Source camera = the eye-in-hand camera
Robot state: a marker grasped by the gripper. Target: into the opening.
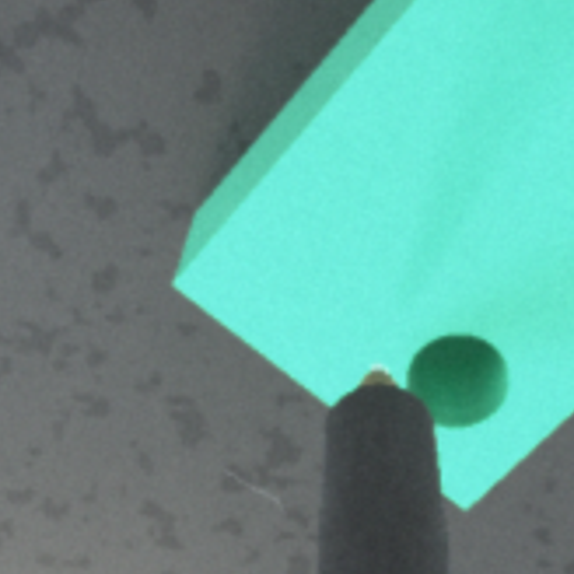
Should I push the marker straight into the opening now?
Not yet. Shift the marker 13.7 mm right and 6.4 mm farther from the camera. Then guide it straight in.
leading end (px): [377, 367]
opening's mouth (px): [457, 382]
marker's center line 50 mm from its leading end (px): [382, 528]
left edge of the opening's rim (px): [405, 386]
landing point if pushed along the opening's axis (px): [377, 356]
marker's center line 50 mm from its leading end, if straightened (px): [382, 528]
